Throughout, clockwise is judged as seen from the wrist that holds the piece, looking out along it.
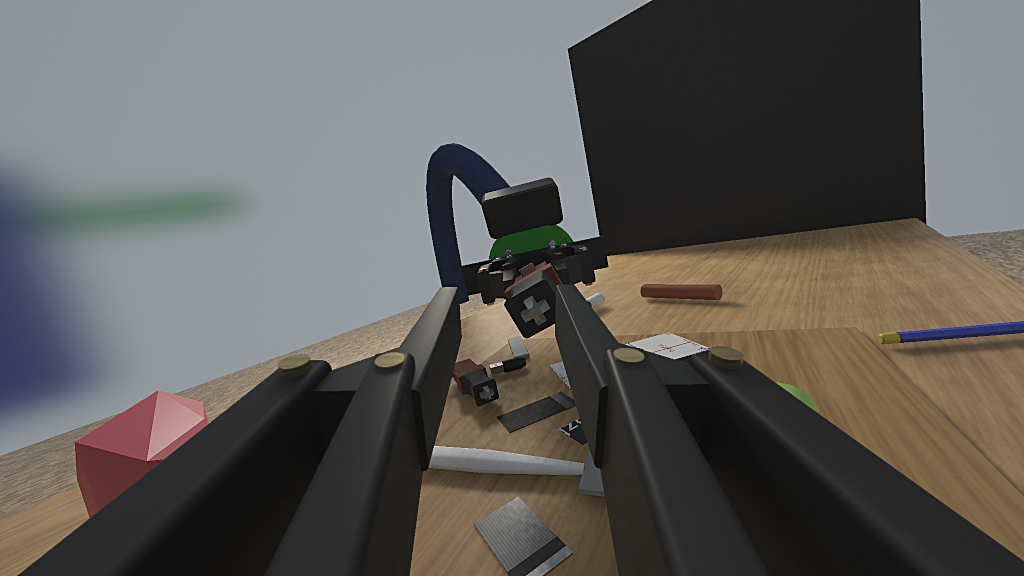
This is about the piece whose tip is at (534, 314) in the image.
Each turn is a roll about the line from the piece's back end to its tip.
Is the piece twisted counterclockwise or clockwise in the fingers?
Clockwise
